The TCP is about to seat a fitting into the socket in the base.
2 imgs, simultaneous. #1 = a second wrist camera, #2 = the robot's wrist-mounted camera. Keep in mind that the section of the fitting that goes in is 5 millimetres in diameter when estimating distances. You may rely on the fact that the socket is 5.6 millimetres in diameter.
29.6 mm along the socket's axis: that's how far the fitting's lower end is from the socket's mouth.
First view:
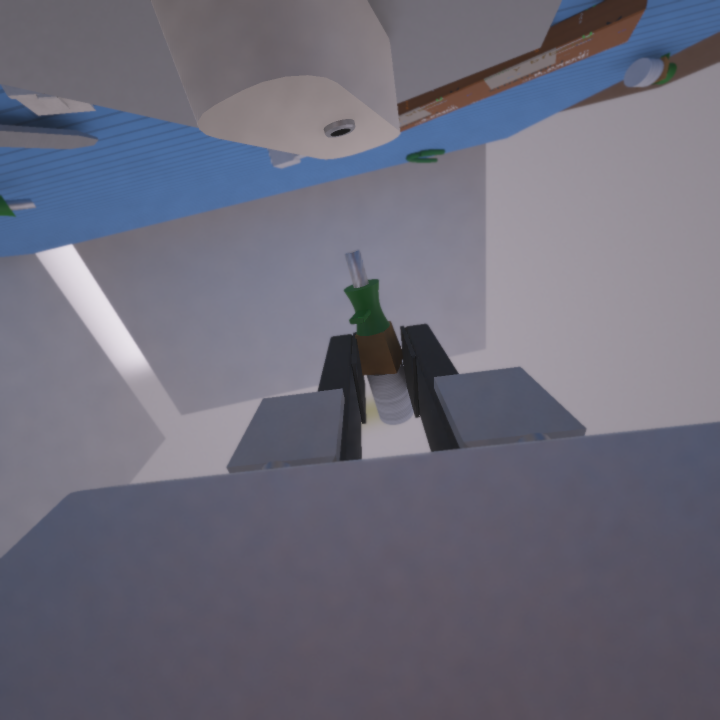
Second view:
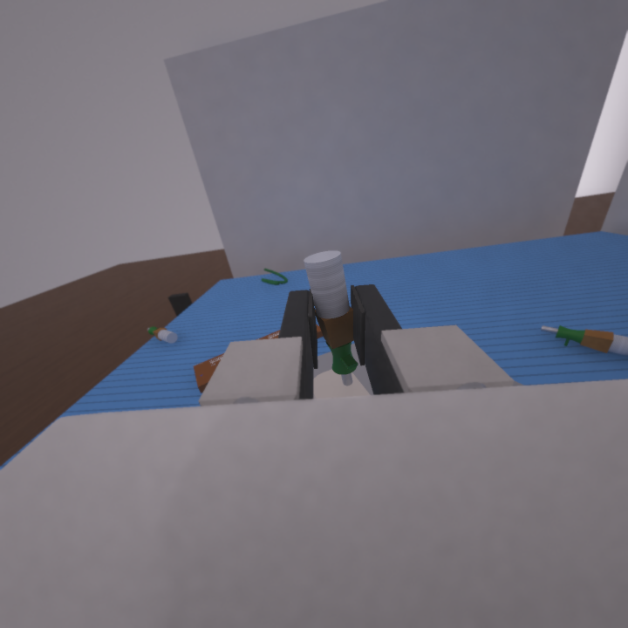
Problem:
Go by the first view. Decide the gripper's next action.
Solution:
Swing the fitting's tail end 4° left, pivoting on its leading end. Move the fitting 3.5 mm right and 4.8 mm away from the camera. Then guide it straight in.
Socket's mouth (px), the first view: [340, 132]
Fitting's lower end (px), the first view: [352, 251]
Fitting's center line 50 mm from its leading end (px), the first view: [388, 385]
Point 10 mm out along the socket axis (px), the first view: [348, 175]
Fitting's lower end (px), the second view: [347, 382]
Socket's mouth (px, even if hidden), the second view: [345, 415]
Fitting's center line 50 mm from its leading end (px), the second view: [328, 289]
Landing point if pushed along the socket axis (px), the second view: [352, 422]
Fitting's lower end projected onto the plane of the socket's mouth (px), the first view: [326, 130]
